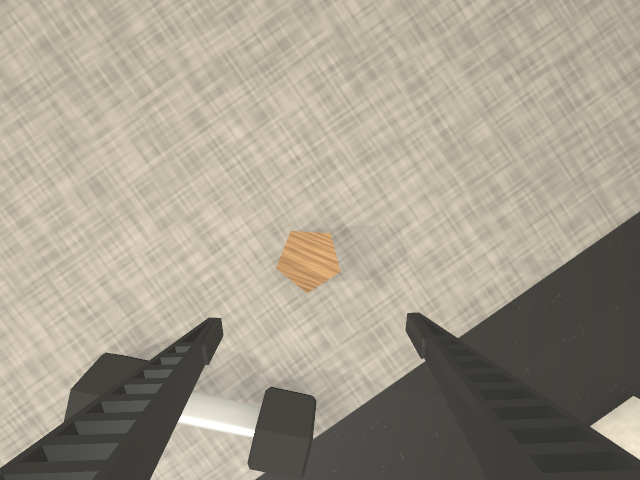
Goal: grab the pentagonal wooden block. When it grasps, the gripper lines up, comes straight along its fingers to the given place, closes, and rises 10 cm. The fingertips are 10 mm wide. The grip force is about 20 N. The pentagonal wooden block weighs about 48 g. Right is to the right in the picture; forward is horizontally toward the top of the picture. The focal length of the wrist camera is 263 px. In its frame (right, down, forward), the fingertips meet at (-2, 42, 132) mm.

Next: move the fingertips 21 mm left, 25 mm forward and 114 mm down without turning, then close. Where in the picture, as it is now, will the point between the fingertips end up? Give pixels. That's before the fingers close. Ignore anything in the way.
(291, 255)

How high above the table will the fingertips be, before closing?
16 mm

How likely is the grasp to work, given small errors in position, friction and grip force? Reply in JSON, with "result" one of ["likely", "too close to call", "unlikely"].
{"result": "likely"}

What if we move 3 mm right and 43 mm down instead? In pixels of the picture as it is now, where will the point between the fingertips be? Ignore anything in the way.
(318, 301)

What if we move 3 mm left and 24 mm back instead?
(309, 370)

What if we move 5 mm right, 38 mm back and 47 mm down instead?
(321, 354)

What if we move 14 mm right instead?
(342, 323)

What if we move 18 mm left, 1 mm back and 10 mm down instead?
(280, 319)

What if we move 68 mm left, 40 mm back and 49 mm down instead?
(215, 357)

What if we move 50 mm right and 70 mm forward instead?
(415, 183)

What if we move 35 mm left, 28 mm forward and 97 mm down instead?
(273, 253)
